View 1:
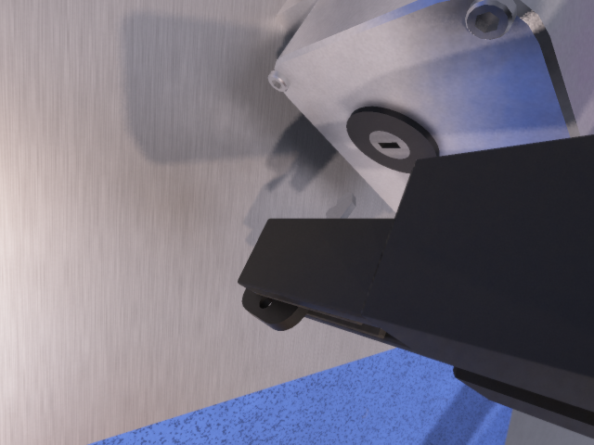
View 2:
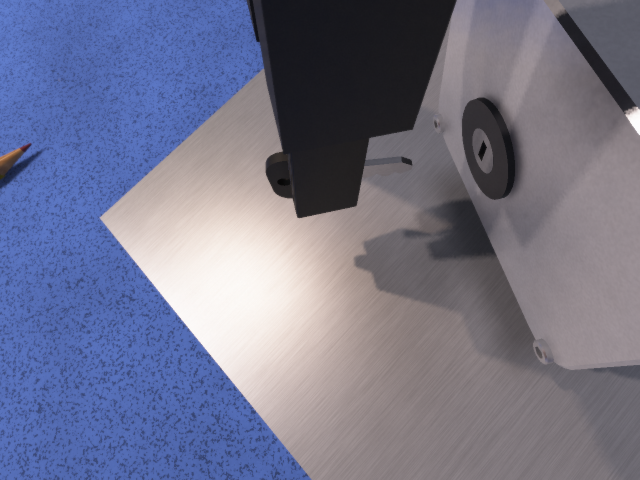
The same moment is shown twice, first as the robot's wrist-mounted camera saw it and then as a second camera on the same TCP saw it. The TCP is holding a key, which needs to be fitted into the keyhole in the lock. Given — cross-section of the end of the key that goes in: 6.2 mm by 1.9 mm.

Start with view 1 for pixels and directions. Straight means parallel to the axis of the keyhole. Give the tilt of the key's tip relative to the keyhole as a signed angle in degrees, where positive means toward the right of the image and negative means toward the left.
+5.5°
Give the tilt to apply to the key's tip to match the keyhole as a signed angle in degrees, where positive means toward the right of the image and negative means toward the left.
-5.5°
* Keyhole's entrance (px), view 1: (389, 145)
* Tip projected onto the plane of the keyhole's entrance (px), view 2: (478, 144)
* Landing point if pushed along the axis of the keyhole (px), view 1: (384, 139)
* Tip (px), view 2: (411, 164)
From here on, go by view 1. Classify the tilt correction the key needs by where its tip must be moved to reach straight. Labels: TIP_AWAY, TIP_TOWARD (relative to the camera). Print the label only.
TIP_TOWARD
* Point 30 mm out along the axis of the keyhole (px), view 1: (335, 236)
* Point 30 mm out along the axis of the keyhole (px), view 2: (373, 184)
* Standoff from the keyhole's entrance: 18.4 mm
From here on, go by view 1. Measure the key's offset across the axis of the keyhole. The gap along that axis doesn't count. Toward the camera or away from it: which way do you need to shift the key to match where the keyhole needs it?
Away
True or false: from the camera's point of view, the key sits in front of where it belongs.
True
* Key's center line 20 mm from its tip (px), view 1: (308, 253)
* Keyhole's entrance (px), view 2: (482, 151)
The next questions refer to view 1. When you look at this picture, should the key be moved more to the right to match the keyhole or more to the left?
right
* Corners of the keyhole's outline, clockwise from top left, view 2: (483, 140), (487, 147), (481, 161), (478, 154)
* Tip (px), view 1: (351, 195)
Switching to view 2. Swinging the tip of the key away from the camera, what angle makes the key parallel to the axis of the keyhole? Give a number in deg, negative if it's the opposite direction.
1.7
